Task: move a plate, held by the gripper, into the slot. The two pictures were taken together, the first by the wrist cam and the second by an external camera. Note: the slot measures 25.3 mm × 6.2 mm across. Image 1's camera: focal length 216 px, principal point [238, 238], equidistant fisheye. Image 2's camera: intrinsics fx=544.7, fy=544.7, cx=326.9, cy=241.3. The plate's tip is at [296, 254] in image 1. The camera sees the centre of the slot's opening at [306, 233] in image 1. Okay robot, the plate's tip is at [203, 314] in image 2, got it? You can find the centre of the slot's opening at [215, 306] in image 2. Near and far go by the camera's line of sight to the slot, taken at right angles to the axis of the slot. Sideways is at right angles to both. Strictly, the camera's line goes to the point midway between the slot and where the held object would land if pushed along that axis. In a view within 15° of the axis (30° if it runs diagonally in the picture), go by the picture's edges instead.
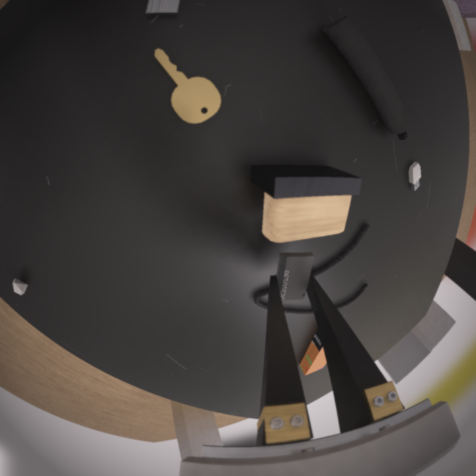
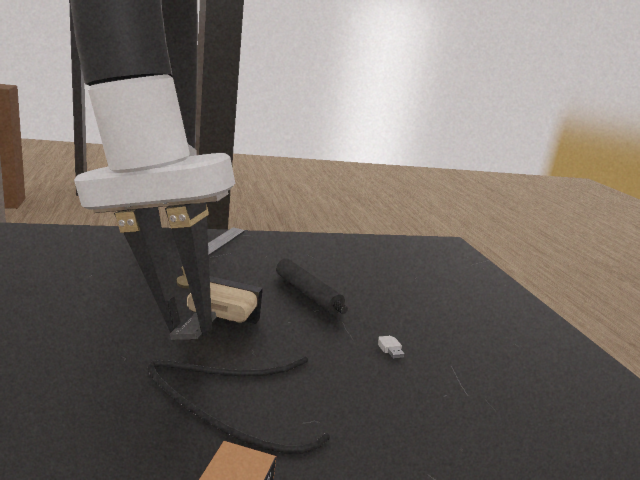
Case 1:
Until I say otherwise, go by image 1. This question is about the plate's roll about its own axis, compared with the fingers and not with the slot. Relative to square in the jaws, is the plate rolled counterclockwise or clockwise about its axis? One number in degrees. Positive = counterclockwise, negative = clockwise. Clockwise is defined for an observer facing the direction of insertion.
0
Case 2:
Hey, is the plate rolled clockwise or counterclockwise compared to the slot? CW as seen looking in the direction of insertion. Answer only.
counterclockwise
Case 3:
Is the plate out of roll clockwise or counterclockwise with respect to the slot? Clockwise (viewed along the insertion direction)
counterclockwise
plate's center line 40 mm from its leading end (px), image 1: [289, 295]
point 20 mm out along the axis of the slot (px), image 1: [301, 257]
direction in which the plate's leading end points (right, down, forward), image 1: [0.00, -0.87, -0.48]
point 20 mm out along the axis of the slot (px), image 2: [206, 316]
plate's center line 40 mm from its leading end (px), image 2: [184, 335]
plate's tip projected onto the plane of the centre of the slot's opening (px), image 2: [211, 306]
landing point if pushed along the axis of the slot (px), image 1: [300, 233]
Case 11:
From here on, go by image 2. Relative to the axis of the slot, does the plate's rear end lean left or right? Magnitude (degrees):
0°
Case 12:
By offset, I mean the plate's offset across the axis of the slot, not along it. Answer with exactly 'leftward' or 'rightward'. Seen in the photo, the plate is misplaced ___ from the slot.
leftward
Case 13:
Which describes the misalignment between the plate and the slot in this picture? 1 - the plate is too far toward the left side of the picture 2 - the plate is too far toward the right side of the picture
1
